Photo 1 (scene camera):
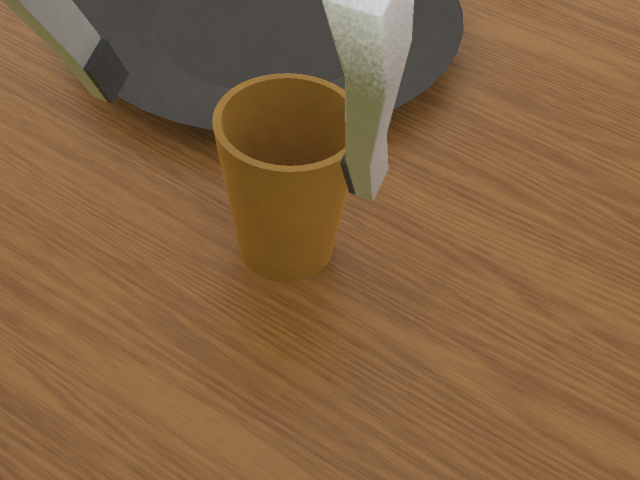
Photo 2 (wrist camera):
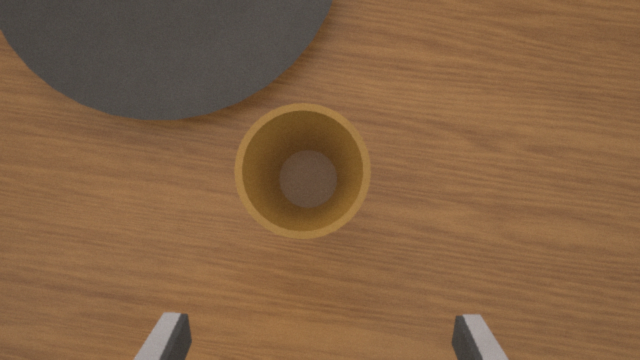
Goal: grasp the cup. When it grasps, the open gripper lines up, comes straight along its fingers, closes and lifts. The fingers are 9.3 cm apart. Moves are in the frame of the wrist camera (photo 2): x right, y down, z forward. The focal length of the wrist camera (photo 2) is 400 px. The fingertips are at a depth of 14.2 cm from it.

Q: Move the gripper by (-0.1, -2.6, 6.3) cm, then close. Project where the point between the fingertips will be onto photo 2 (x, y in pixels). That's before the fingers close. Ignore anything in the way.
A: (320, 231)

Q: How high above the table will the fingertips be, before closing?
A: 5.9 cm

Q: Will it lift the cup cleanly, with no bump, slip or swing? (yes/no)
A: no

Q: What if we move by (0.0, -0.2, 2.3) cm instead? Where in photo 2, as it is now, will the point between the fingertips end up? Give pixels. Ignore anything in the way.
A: (321, 302)
